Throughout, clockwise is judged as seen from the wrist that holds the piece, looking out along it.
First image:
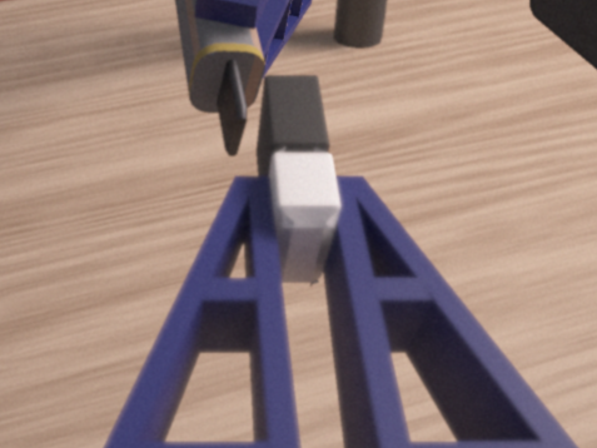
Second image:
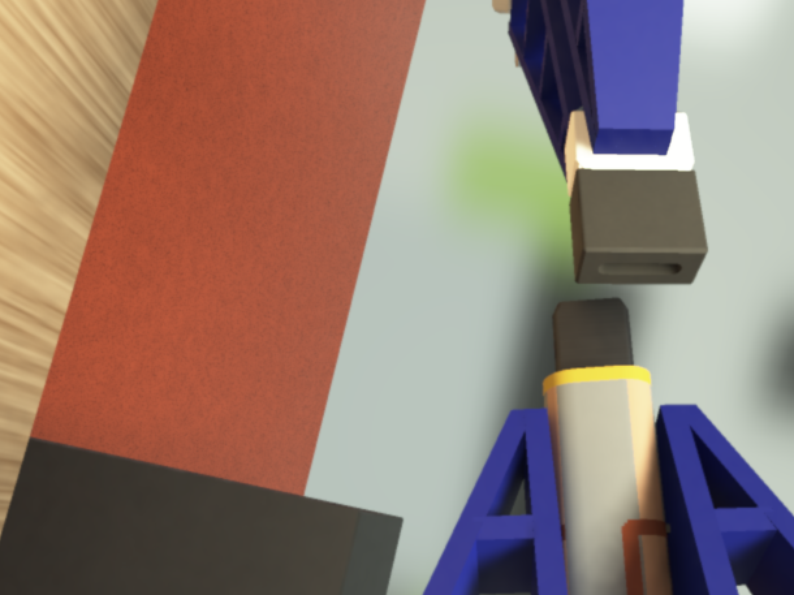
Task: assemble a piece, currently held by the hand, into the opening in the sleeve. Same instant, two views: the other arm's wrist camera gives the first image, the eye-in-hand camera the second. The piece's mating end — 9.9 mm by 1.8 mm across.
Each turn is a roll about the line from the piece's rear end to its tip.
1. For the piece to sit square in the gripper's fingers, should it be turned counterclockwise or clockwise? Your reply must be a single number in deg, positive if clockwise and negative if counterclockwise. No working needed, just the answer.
6
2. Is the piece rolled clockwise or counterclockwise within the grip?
counterclockwise
